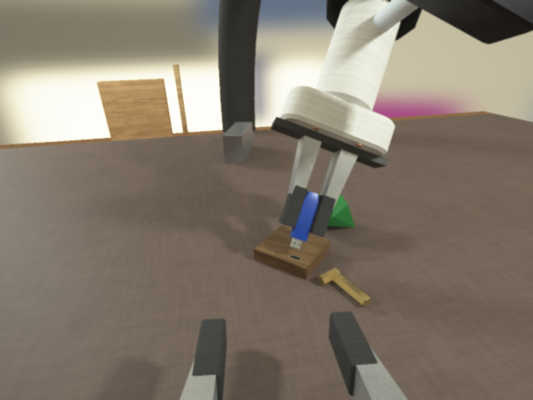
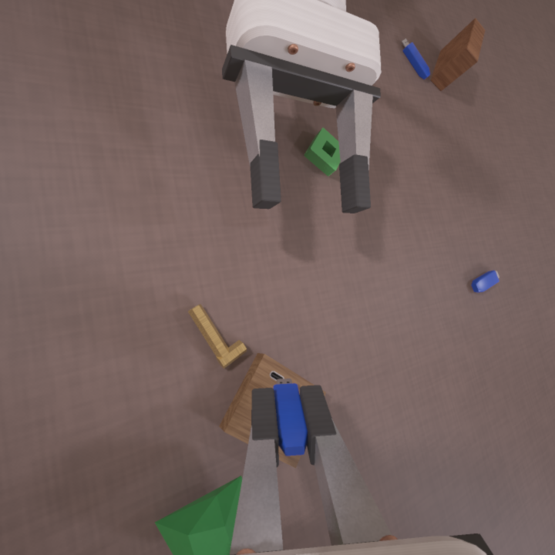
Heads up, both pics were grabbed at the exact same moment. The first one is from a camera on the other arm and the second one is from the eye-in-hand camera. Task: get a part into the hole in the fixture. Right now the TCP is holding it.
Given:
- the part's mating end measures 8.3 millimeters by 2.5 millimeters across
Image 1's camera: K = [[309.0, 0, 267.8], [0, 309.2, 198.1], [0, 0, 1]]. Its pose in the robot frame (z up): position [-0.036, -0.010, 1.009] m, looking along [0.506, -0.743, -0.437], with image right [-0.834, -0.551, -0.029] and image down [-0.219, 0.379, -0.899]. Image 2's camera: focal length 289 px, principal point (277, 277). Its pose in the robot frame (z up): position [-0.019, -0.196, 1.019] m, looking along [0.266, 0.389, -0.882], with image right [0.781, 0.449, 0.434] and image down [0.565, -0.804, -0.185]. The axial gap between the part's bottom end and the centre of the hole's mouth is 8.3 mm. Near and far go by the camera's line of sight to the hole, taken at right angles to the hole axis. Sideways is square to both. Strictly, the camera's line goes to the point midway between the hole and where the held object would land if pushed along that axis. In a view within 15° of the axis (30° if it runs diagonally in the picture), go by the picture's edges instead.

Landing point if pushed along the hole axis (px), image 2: (277, 378)
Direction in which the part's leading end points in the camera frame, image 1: [-0.32, 0.95, -0.05]
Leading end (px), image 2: (283, 380)
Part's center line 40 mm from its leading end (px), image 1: (311, 197)

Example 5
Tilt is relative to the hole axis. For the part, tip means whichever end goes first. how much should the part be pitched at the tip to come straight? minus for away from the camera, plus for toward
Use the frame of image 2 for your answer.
+11°

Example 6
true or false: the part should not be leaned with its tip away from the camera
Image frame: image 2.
true
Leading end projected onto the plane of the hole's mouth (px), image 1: (294, 257)
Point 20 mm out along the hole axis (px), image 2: (294, 381)
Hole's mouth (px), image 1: (295, 257)

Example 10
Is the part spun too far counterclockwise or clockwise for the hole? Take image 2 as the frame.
Counterclockwise

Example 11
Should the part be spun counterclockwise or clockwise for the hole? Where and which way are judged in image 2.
Clockwise
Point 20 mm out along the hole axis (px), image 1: (295, 235)
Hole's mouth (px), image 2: (277, 377)
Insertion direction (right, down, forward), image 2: [-0.43, 0.18, 0.88]
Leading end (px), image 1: (295, 247)
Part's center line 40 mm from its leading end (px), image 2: (293, 443)

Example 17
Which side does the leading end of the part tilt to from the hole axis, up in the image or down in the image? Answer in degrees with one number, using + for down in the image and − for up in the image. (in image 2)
-33

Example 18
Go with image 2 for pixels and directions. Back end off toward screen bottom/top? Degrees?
Toward screen bottom, 33°

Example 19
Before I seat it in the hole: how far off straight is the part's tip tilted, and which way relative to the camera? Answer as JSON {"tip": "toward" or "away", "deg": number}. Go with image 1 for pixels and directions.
{"tip": "toward", "deg": 31}

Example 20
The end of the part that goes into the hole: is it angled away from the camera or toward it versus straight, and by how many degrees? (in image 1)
Toward the camera, 31°
